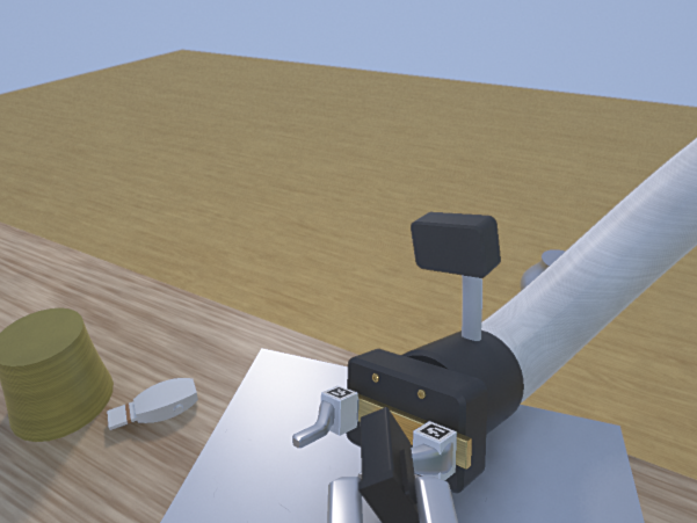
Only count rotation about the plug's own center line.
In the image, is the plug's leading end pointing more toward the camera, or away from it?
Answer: away
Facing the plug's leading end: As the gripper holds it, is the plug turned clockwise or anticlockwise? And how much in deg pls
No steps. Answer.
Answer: clockwise, 28 deg
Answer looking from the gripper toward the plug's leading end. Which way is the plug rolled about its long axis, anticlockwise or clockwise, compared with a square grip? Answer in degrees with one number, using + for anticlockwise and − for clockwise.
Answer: 28
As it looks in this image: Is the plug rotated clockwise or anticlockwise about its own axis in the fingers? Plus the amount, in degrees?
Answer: anticlockwise, 28 deg
